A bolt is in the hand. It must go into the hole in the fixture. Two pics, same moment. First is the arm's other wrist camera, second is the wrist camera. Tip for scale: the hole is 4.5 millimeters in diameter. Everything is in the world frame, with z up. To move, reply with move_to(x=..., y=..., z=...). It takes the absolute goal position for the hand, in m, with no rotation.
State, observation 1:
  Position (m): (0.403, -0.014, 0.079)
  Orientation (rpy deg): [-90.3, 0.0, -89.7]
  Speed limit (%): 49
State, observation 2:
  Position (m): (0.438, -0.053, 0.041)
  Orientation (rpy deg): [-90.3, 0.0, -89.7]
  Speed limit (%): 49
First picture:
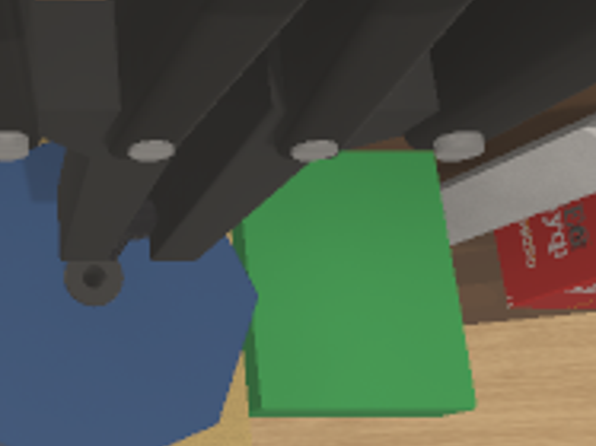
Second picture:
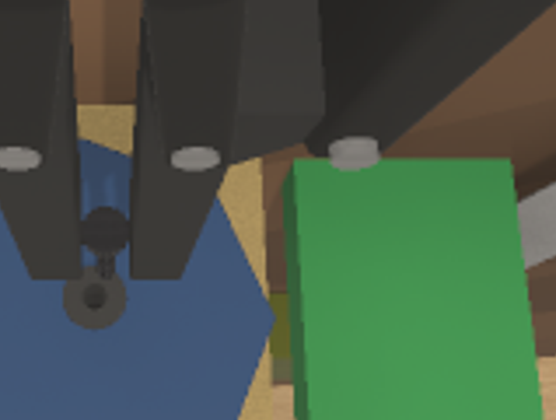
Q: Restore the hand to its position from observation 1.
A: move_to(x=0.403, y=-0.014, z=0.079)
